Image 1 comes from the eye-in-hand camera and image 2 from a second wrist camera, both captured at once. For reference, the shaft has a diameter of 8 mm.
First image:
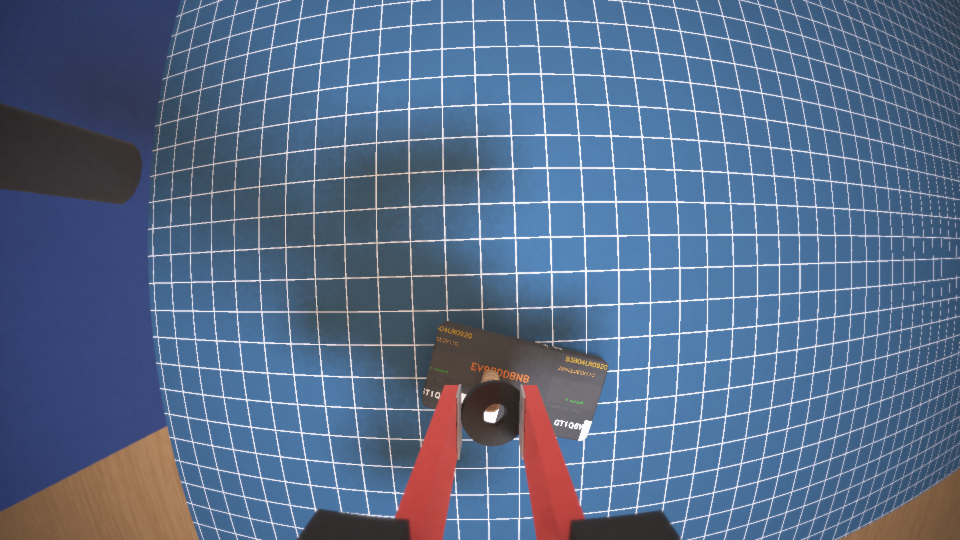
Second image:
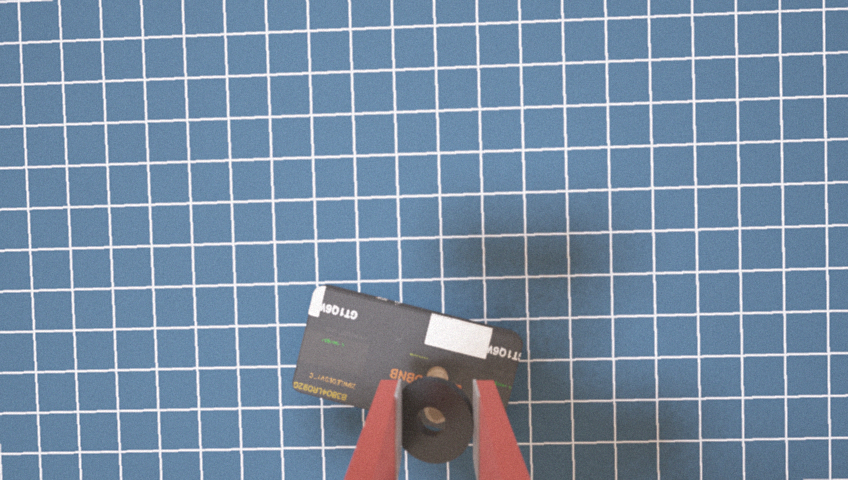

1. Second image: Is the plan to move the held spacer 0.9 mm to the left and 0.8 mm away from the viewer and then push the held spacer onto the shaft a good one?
No. That move goes the wrong way. Swing the held spacer's back end 14 degrees to the right and 2 degrees toward the viewer, pivoting on its leading end. Move the held spacer 0.9 mm to the right and 0.8 mm away from the viewer. Then guide it straight on.
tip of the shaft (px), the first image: (490, 404)
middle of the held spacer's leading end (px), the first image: (492, 411)
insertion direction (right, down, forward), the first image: [0.03, -0.02, 1.00]
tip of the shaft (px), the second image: (437, 411)
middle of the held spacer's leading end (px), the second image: (434, 416)
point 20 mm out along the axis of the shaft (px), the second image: (437, 438)
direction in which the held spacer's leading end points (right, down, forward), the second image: [0.27, -0.06, 0.96]
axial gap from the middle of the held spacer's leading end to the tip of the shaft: 6.3 mm
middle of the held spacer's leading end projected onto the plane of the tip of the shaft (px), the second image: (434, 409)
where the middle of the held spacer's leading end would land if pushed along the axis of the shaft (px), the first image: (492, 406)
